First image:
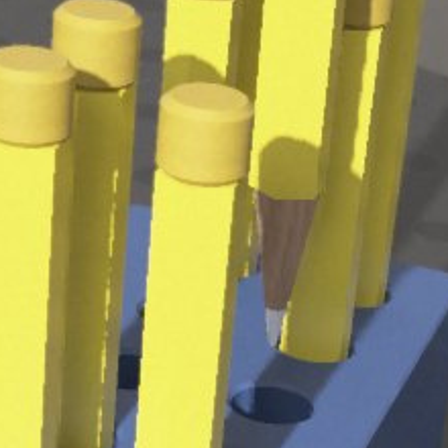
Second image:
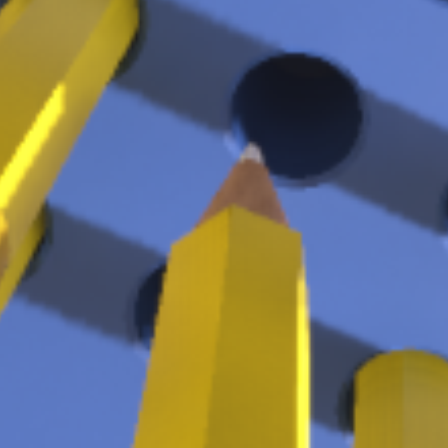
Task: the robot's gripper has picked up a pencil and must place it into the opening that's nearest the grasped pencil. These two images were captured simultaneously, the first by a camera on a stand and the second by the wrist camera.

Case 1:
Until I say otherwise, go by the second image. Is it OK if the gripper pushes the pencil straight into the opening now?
No. Tilt the pencil's tail end 3.0 deg to the left, pivoting on its leading end. Move the pencil 3.2 mm to the right and 1.0 mm toward the viewer. Then push it straight in.
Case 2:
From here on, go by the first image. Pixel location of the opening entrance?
(272, 401)
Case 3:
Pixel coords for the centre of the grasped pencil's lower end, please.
(272, 344)
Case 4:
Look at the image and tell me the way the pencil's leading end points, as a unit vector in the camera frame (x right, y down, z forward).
[-0.10, 0.83, 0.55]
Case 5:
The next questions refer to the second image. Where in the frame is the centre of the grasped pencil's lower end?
(251, 150)
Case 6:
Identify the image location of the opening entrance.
(295, 118)
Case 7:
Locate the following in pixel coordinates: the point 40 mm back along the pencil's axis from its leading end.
(230, 371)
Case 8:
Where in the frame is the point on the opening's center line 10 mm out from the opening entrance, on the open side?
(288, 156)
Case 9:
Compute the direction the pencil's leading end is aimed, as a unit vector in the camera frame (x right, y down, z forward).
[-0.05, -0.27, 0.96]
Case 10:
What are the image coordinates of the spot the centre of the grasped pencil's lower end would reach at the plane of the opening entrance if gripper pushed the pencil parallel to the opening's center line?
(258, 122)
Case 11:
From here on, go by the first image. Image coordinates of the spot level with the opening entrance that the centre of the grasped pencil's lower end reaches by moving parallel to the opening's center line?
(267, 391)
